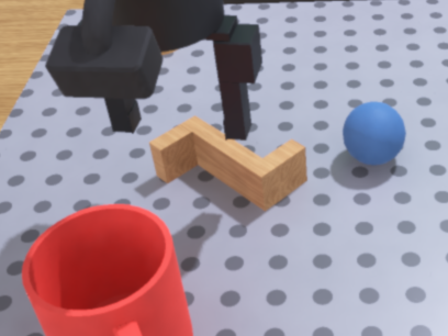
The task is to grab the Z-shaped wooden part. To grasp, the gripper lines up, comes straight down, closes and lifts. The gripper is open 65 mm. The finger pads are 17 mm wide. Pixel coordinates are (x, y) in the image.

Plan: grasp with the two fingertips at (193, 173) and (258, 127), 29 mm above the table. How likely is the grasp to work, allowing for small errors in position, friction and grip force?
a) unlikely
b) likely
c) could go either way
b
